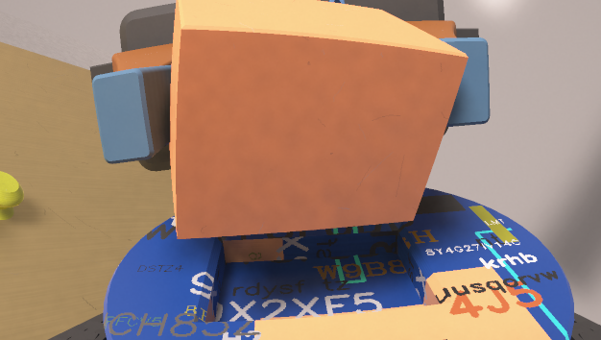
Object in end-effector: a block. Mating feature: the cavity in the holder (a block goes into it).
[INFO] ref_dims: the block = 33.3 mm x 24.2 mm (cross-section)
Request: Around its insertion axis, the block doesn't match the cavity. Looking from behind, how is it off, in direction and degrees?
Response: Counter-clockwise by 14.9°
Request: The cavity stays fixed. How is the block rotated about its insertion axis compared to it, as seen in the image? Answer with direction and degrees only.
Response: counterclockwise 14.9 degrees
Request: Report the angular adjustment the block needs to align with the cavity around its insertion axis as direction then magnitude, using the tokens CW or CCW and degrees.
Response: CW 14.9
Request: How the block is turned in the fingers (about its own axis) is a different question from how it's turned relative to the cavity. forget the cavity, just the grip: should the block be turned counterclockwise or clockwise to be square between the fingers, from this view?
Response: clockwise
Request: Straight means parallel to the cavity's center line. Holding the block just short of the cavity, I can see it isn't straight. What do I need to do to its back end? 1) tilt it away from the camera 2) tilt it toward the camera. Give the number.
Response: 1
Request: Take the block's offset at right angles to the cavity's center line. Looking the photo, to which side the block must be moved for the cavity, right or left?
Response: Right
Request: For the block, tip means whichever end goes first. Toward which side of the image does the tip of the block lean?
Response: Left
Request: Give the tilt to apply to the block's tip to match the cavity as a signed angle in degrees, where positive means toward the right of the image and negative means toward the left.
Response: +10.4°
